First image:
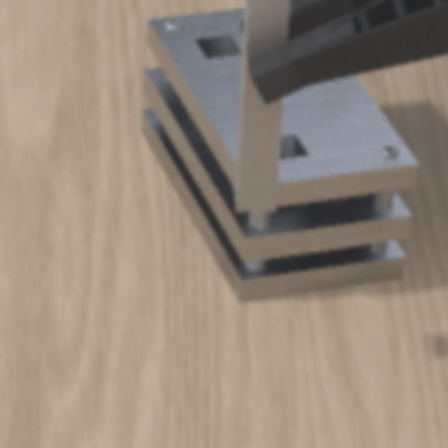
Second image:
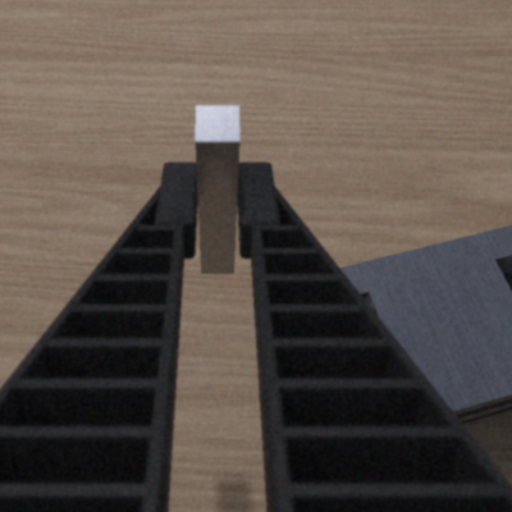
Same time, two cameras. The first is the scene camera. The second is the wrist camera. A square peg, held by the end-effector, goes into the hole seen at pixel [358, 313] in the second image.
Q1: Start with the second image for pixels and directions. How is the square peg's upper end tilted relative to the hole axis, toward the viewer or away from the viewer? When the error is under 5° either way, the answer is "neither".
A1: neither

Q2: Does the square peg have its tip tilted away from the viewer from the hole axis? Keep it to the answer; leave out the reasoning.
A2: No

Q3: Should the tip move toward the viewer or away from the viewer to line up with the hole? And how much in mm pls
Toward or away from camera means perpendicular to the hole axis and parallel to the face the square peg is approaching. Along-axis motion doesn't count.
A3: 1.2 mm toward

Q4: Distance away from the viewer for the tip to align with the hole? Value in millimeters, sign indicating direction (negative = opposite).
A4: -1.2

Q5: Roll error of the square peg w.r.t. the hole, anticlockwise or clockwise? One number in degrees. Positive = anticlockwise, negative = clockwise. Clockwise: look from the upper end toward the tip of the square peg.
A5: -14.4

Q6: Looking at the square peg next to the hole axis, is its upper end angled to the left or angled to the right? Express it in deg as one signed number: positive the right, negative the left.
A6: -0.4

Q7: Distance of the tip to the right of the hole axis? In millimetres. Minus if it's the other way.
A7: -40.7
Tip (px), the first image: (254,200)
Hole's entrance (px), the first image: (283,147)
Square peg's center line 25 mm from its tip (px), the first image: (260,110)
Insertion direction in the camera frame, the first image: [-0.04, 0.80, 0.60]
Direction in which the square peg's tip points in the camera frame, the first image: [-0.02, 0.80, 0.60]
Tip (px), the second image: (217,258)
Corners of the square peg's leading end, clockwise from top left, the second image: (201,243), (233,243), (234,273), (201,273)
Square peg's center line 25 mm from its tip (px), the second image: (217,213)
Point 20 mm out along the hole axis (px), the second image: (371,285)
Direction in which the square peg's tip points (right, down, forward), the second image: [0.00, 0.61, 0.80]
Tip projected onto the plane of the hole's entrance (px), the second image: (217,273)
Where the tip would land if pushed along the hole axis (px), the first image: (251,237)
